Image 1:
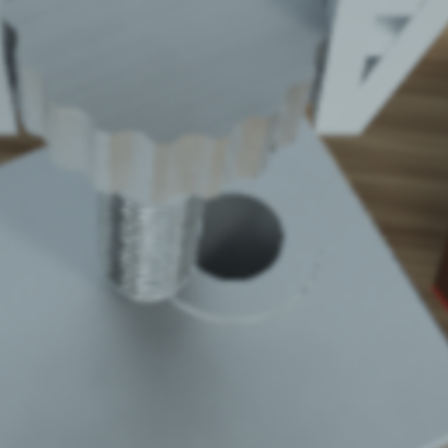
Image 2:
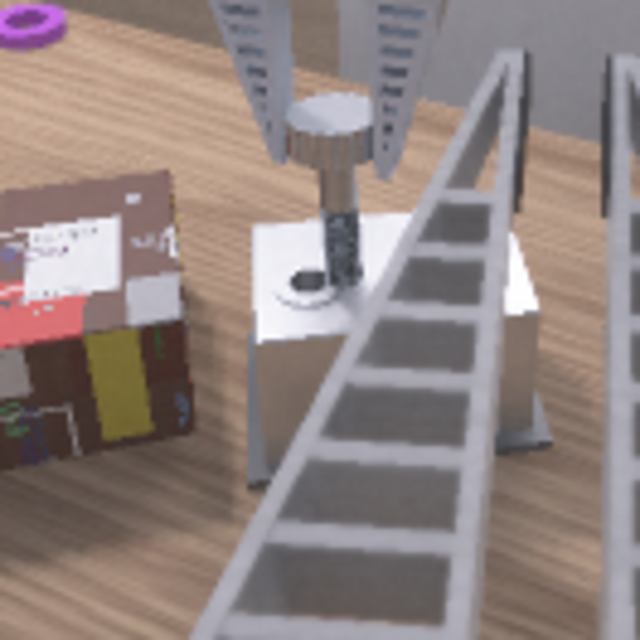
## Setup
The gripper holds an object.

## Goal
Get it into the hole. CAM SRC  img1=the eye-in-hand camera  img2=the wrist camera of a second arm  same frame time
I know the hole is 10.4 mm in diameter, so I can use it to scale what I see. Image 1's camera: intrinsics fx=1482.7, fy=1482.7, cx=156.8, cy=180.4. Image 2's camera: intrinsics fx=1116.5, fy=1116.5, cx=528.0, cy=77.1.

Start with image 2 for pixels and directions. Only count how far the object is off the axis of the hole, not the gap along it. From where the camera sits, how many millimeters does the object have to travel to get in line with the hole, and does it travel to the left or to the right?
9.2 mm, to the left
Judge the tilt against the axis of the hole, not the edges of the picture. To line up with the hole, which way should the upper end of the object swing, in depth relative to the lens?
Toward the lens
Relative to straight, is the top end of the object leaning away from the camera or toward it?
It leans 6 degrees away from the camera.
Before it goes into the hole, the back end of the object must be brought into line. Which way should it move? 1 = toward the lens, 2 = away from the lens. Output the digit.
1
